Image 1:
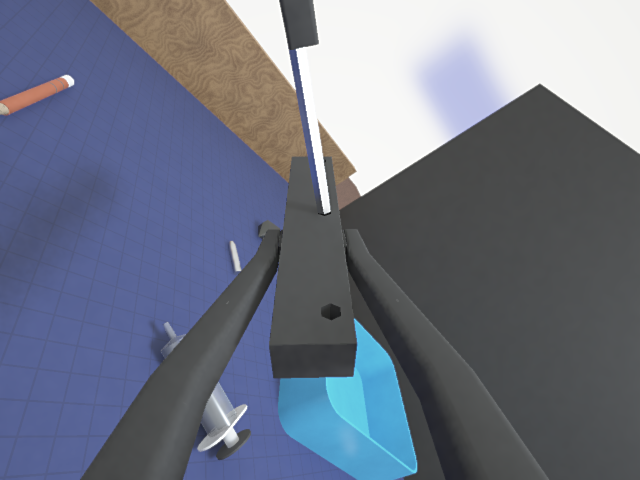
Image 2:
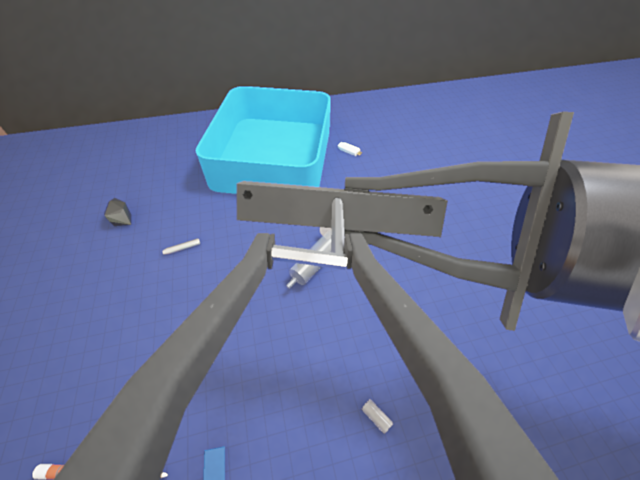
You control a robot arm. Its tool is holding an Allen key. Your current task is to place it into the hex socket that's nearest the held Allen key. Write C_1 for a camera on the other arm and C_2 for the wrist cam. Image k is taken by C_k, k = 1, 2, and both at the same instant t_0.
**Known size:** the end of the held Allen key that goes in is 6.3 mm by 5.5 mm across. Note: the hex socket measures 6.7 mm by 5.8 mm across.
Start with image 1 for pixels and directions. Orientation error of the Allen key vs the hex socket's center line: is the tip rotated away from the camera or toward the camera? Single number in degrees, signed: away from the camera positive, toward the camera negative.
1
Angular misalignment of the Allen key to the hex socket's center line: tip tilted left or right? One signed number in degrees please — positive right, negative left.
9
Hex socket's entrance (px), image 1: (324, 211)
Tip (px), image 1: (324, 210)
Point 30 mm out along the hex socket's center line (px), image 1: (325, 144)
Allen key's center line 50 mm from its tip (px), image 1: (304, 88)
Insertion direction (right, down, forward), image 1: [-0.01, 0.81, 0.59]
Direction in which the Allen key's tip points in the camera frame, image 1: [0.15, 0.79, 0.59]
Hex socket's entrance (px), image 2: (337, 202)
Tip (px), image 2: (337, 202)
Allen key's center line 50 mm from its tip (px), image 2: (337, 234)
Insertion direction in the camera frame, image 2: [0.04, -0.27, 0.96]
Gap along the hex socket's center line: 0.5 mm
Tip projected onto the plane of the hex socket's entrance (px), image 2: (337, 202)
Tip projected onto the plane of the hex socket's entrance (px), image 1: (324, 211)
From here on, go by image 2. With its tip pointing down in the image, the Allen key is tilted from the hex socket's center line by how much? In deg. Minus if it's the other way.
-9
